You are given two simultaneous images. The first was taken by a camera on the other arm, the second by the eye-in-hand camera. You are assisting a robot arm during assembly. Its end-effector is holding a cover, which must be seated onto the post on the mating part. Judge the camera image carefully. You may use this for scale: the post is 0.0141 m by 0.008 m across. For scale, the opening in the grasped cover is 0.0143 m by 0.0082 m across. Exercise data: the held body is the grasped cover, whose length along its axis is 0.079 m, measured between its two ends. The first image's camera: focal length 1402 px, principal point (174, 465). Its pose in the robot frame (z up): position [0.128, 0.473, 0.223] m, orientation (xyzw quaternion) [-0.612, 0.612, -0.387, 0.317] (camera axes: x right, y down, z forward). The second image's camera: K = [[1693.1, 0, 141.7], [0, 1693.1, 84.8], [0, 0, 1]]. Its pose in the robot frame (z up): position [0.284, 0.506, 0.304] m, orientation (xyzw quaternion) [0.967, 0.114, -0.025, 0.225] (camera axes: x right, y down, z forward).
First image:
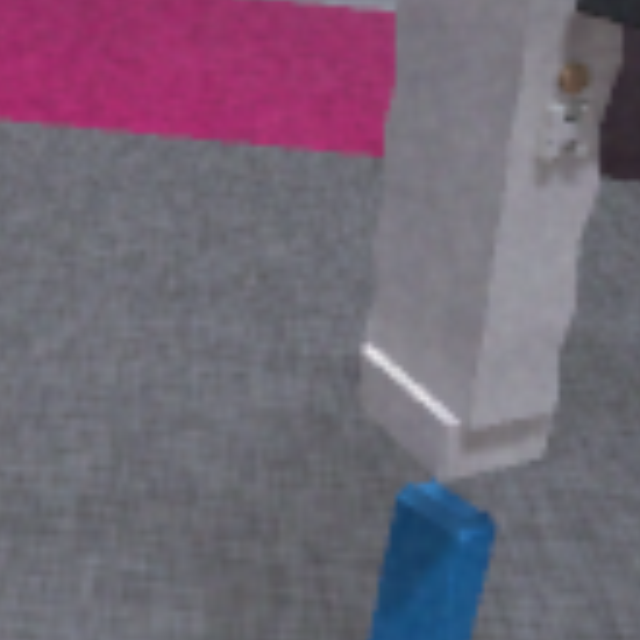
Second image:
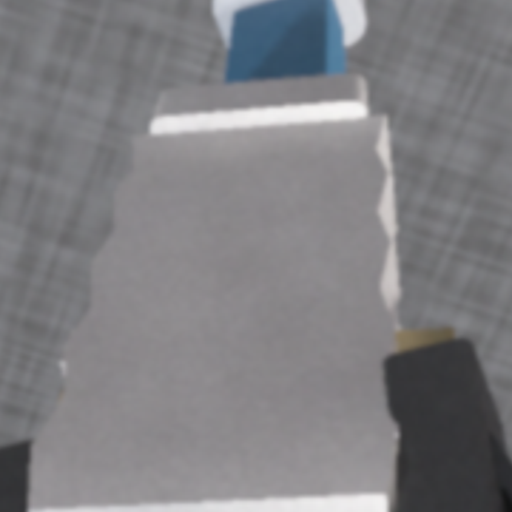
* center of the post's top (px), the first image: (448, 499)
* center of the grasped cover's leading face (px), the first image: (448, 429)
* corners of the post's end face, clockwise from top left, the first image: (404, 484), (434, 474), (494, 513), (463, 524)
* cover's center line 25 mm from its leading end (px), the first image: (470, 268)
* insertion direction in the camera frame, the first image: [-0.09, 0.86, 0.50]
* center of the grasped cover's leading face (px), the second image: (268, 150)
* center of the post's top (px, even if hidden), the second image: (282, 126)
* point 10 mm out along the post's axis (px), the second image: (280, 164)
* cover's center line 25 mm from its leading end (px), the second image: (256, 246)
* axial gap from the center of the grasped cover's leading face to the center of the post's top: 12.7 mm
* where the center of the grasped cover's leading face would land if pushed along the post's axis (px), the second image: (272, 101)
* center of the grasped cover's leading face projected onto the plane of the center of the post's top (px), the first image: (432, 505)
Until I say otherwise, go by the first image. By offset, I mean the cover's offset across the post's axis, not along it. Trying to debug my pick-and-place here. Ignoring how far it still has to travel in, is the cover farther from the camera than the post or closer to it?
Closer
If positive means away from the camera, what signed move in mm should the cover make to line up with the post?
+2.9 mm
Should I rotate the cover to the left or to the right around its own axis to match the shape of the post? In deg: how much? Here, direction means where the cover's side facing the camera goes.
right, 12°
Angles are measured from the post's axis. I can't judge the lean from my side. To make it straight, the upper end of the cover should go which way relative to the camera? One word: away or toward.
away
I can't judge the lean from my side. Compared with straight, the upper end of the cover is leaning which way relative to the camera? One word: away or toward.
toward
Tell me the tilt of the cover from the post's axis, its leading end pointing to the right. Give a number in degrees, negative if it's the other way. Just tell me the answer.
+3
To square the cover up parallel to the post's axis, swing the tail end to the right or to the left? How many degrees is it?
right, 3°
